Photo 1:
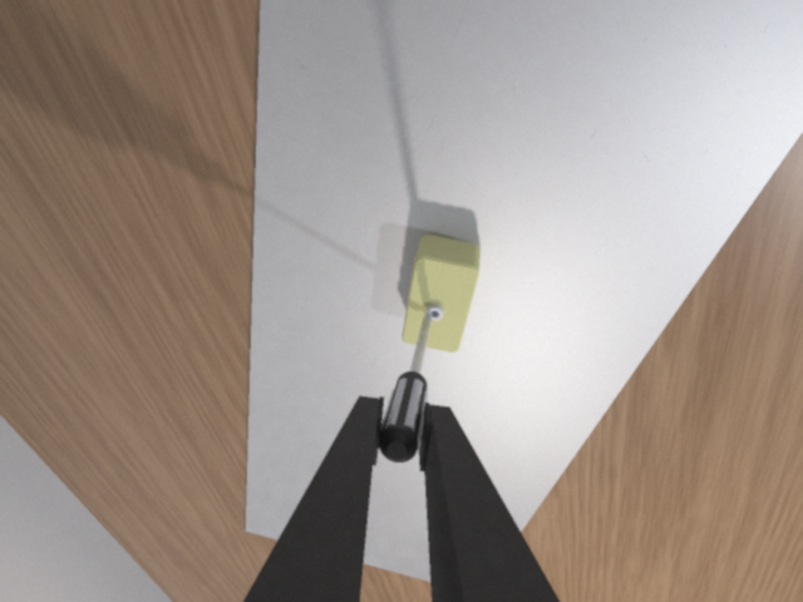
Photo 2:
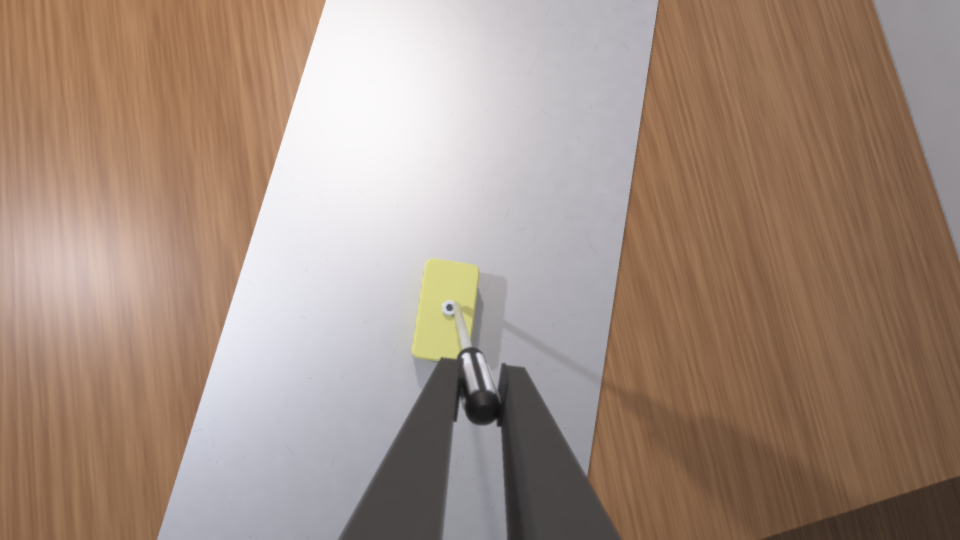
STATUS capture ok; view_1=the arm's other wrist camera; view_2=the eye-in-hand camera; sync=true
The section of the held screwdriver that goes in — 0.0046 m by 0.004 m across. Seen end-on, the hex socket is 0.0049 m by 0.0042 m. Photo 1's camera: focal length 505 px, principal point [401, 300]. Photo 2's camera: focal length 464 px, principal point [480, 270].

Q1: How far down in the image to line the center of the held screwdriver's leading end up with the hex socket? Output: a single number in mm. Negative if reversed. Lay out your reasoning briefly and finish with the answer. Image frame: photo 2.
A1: Tip at [456, 305], hex socket at [449, 307]
Gap along the axis ≈ 1.8 mm
Pushed straight in, it lands at [455, 306]
Its miss has a component of 1.6 px up in the image
Scale that way ≈ 1.67 px/mm
Offset = 1.6 / 1.67 = 1.0 mm
Answer: +1.0
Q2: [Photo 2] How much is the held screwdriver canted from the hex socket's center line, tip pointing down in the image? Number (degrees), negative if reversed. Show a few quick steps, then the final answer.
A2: Tip at [456, 305]
50 mm back along its center line: [463, 332]
If it were straight, that would be at [467, 296]
The difference has a component of 35.4 px down in the image
At about 2.04 px/mm, that's 35.4 / 2.04 = 17.4 mm
Its tail end leans asin(17.4 / 50) = 20° that way, so its tip points up in the image
Answer: -20
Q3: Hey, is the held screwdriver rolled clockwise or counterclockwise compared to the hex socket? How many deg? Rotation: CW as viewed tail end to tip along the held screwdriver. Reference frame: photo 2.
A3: Can't tell exactly from this view: somewhere between 20° clockwise and 11° counterclockwise. I'd look again from closer, or from another side.
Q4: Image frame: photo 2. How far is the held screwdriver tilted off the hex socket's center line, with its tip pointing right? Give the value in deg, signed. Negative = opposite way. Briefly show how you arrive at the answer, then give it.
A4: Tip at [456, 305]
50 mm back along its center line: [463, 332]
If it were straight, that would be at [467, 296]
The difference has a component of 3.6 px left
At about 2.02 px/mm, that's 3.6 / 2.02 = 1.8 mm
Its tail end leans asin(1.8 / 50) = 2° that way, so its tip points right
Answer: +2
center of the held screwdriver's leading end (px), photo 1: [427, 317]
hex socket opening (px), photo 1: [434, 314]
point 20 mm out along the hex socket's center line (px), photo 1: [430, 337]
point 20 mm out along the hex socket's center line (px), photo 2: [453, 304]
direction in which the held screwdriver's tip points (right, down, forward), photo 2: [-0.12, -0.19, 0.97]
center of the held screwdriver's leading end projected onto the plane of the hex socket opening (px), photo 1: [428, 315]
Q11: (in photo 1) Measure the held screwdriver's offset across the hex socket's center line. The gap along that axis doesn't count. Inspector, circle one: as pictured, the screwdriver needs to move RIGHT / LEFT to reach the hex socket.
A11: Right
